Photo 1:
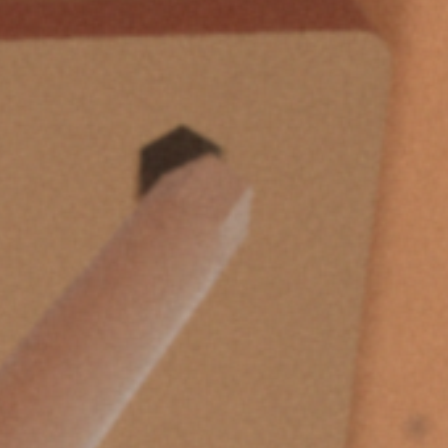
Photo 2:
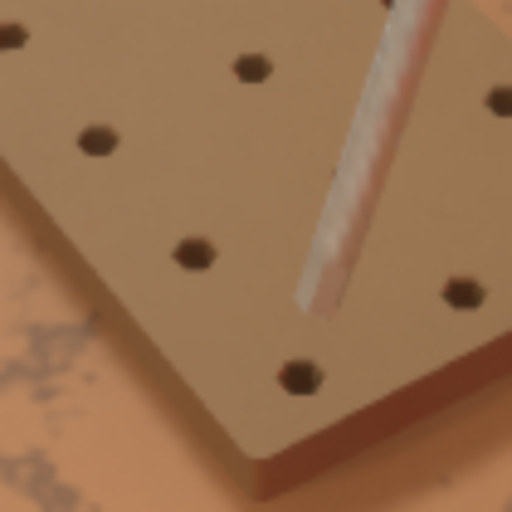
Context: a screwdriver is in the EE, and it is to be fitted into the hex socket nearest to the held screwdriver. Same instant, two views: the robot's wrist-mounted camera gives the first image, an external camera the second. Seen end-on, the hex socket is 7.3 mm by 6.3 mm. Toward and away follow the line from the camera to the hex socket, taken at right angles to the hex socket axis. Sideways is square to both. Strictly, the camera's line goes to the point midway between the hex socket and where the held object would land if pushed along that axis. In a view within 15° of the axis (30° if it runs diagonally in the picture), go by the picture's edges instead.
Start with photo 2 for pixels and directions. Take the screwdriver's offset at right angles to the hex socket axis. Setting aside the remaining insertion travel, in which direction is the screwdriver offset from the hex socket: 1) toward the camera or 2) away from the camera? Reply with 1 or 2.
1
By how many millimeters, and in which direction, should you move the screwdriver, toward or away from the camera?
4 mm away from the camera
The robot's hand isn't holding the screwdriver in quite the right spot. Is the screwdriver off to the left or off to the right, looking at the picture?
It's off to the right.
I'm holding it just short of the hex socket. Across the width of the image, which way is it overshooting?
To the right.
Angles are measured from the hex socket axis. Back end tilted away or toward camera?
away
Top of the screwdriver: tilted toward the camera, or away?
Away
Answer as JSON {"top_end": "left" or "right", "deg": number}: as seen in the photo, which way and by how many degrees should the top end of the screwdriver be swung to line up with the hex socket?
{"top_end": "left", "deg": 16.7}
